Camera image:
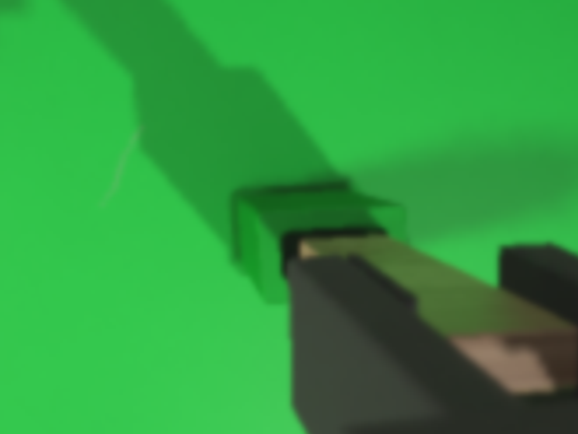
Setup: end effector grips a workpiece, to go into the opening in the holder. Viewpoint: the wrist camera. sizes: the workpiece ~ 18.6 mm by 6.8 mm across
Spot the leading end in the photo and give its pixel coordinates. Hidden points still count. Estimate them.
x=346, y=254

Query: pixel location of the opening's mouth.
x=335, y=254

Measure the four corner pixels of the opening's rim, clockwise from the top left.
x=277, y=230, x=388, y=224, x=390, y=278, x=281, y=285

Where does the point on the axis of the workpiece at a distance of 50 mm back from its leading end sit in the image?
x=416, y=300

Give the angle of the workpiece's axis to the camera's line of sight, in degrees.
14°

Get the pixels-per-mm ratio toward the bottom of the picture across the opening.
4.9

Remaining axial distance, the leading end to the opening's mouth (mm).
Unclear when looking along the axis: about 0 to 8 mm. A side view would help.

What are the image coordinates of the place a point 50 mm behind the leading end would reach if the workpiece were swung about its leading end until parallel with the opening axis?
x=415, y=301

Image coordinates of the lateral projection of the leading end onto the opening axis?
x=336, y=255

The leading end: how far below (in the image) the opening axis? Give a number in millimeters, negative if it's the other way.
-0.2

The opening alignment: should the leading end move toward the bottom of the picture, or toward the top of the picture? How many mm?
down, 0.2 mm

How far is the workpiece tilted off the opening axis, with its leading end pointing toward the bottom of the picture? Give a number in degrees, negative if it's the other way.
0
